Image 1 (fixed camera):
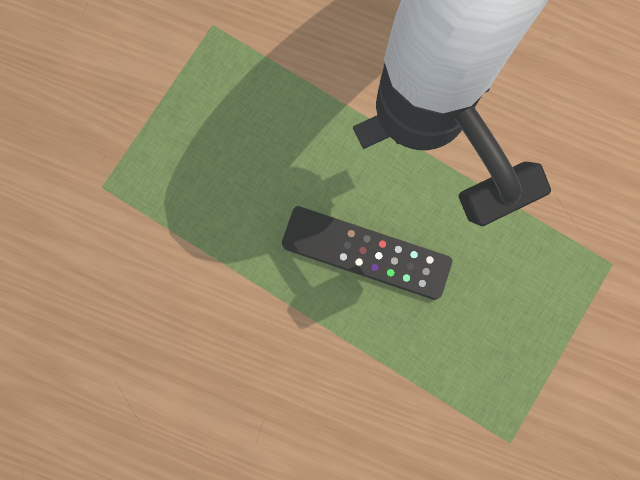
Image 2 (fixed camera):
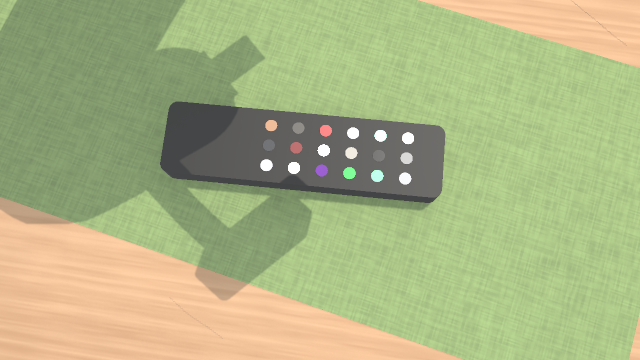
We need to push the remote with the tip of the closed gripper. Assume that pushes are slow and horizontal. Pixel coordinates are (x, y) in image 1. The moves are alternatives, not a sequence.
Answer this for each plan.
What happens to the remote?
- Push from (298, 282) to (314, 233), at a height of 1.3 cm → It slides, and turns clockwise by about 20° (seen from above).
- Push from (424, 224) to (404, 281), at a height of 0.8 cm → It slides, and turns clockwise by about 30° (seen from above).
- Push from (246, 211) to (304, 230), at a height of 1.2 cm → It slides along with almost no turn.
